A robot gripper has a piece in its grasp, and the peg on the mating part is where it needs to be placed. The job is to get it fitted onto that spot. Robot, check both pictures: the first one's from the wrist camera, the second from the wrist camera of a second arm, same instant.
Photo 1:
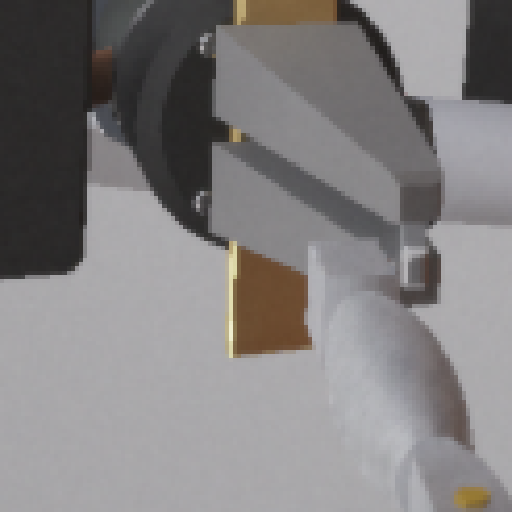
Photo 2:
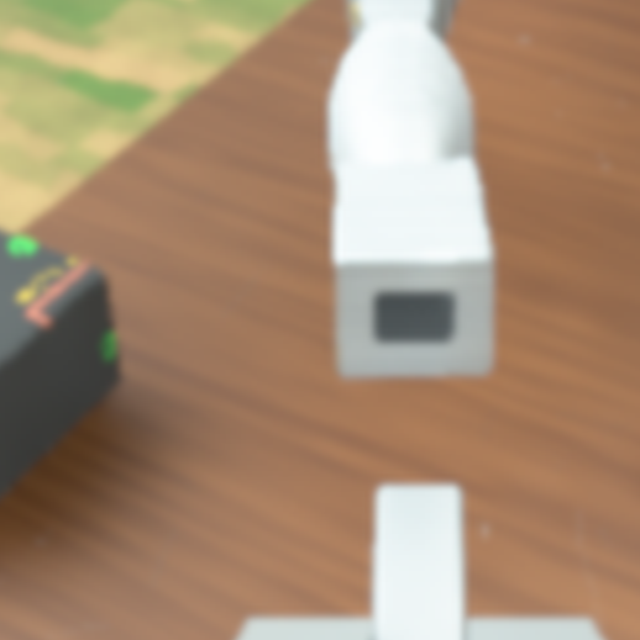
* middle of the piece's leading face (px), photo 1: (342, 281)
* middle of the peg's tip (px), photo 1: (415, 270)
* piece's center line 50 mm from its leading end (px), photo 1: (410, 427)
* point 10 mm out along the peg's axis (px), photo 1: (417, 293)
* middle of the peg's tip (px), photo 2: (419, 499)
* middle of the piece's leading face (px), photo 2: (414, 317)
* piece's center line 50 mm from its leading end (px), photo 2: (398, 85)
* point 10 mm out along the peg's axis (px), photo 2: (419, 402)
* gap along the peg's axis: 6.4 mm
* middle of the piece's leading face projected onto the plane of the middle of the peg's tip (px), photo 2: (413, 375)
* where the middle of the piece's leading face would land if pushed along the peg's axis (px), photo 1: (343, 267)
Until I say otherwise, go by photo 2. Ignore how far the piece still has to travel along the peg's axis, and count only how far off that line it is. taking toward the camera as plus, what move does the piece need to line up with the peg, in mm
-10.0 mm
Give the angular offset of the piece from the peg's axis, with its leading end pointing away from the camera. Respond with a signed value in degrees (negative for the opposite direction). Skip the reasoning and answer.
-9.5
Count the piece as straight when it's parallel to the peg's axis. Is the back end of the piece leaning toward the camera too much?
No
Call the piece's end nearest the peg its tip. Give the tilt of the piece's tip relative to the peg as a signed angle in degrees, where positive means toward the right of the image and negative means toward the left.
+1.9°
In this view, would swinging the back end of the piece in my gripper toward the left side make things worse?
Yes
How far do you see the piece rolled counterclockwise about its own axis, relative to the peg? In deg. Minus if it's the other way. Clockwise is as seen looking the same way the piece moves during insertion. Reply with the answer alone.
0.0
